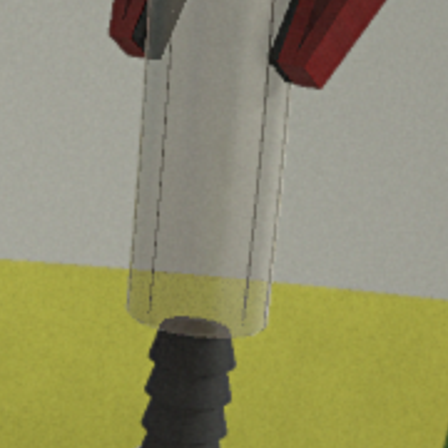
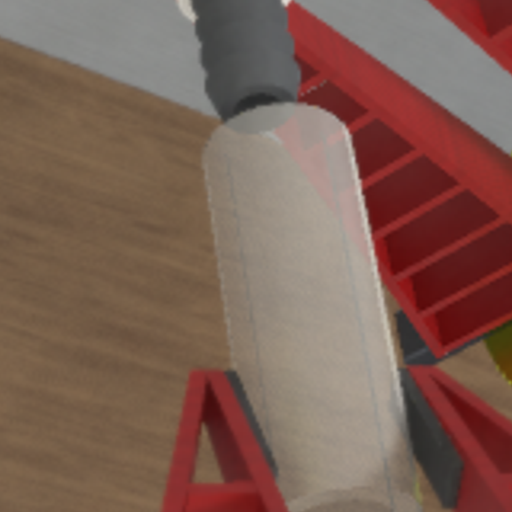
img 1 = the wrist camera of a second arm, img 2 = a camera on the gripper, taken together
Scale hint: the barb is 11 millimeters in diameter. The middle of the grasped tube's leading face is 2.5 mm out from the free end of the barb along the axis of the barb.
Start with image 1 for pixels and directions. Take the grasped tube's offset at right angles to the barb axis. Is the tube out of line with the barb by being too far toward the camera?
Yes
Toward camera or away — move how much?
5 mm away from the camera.
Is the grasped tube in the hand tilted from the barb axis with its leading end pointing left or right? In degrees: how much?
0°
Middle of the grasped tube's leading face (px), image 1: (196, 317)
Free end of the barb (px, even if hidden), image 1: (195, 326)
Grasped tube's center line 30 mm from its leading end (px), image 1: (219, 61)
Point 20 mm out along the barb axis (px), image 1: (211, 164)
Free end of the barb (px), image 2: (257, 109)
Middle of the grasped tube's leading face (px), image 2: (276, 149)
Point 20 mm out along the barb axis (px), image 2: (284, 257)
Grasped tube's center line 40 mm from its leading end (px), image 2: (330, 465)
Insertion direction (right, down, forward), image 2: [-0.02, -0.83, 0.55]
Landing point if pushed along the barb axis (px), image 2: (273, 132)
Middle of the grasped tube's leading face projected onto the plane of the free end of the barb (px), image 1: (194, 337)
